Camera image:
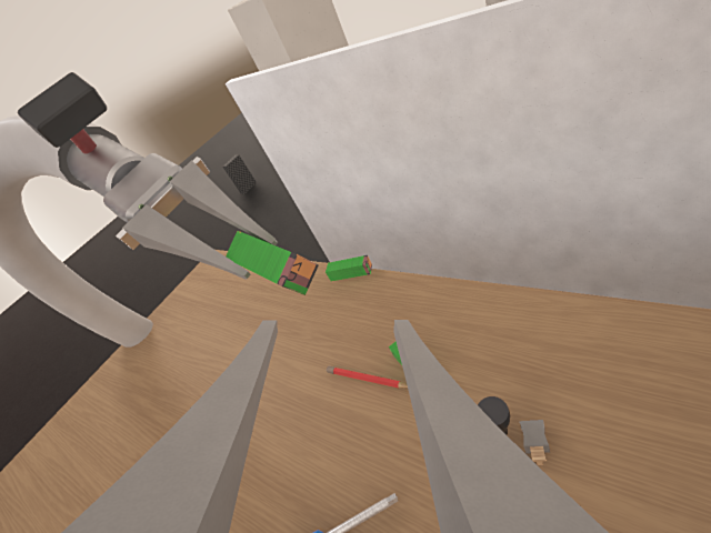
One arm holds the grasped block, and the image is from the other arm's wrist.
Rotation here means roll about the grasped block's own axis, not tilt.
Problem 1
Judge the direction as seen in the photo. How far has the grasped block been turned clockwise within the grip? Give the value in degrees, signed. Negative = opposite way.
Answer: -19
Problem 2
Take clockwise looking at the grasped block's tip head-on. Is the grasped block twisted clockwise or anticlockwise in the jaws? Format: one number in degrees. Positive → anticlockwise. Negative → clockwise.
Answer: 19
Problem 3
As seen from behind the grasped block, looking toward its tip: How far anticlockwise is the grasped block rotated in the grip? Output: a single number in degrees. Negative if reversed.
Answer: -19
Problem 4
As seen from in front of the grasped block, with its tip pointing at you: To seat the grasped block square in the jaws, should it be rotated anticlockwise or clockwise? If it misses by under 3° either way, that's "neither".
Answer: Clockwise
